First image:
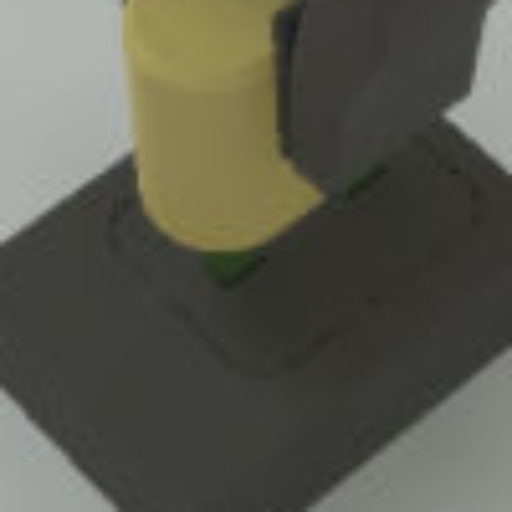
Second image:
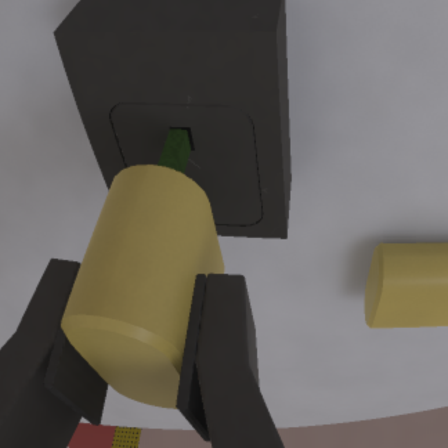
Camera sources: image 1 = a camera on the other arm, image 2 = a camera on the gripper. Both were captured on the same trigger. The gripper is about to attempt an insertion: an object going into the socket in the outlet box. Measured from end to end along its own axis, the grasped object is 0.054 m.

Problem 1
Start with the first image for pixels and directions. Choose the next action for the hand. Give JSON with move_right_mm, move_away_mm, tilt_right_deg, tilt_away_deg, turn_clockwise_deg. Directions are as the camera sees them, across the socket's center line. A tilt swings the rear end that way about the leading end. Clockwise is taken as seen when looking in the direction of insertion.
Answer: {"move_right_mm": 0.2, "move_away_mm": 0.4, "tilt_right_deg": 0, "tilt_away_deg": 0, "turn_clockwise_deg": 0}
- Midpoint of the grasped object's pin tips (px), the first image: (294, 219)
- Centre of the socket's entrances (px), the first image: (295, 217)
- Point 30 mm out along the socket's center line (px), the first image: (292, 82)
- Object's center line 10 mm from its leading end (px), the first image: (292, 176)
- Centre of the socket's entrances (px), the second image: (189, 171)
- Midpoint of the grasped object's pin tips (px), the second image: (188, 170)
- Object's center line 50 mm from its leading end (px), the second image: (141, 358)
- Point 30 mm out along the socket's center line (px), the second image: (163, 273)
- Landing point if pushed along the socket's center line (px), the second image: (188, 170)
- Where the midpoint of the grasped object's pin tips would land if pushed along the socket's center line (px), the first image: (294, 219)
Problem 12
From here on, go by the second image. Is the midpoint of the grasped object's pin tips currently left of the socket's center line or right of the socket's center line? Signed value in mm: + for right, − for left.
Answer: -0.3
